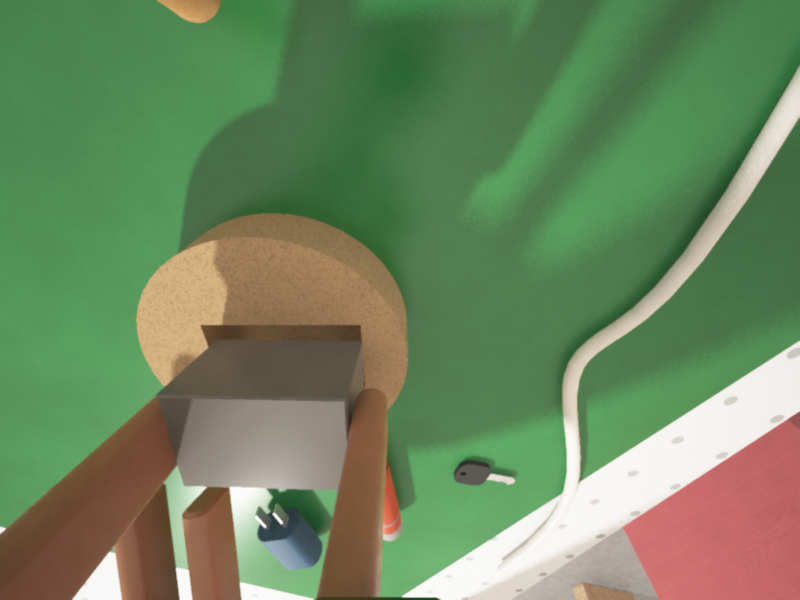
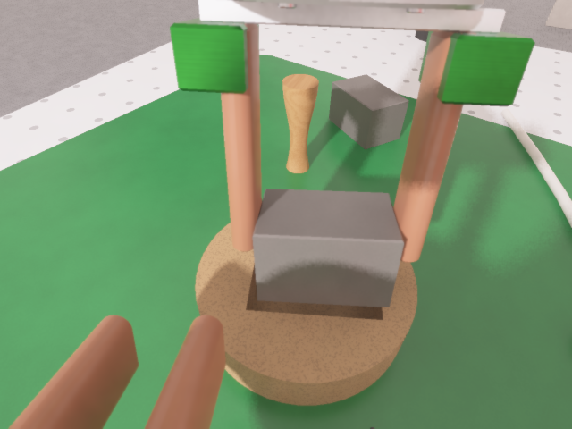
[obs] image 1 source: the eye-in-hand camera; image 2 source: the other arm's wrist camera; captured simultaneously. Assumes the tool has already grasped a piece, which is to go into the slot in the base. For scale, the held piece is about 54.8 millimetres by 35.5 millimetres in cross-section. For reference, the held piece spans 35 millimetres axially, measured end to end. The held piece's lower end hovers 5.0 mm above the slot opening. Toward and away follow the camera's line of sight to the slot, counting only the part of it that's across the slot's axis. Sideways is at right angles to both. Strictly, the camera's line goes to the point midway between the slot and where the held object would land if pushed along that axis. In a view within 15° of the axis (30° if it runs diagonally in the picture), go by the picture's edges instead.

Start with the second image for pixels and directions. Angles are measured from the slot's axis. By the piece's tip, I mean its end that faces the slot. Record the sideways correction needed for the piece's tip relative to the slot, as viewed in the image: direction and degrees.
Left, 2°

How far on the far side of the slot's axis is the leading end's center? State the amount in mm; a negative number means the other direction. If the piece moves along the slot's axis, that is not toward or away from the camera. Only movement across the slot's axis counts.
-2.4

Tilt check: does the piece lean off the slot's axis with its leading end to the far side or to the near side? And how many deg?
10° to the near side
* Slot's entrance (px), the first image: x=289, y=365
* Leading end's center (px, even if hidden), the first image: x=295, y=379
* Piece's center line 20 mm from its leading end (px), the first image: x=276, y=413
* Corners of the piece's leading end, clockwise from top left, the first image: x=220, y=340, x=360, y=342, x=364, y=416, x=235, y=413
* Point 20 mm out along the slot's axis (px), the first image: x=274, y=404
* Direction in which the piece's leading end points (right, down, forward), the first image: [0.03, -0.36, 0.93]
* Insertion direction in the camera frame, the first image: [0.00, -0.52, 0.85]
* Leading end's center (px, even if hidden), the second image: x=322, y=275
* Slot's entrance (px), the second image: x=315, y=277
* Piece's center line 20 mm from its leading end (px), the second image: x=325, y=241
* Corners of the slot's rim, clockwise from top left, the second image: x=258, y=241, x=374, y=249, x=383, y=320, x=245, y=310
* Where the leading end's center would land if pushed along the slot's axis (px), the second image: x=321, y=282
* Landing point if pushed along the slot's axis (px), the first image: x=298, y=370
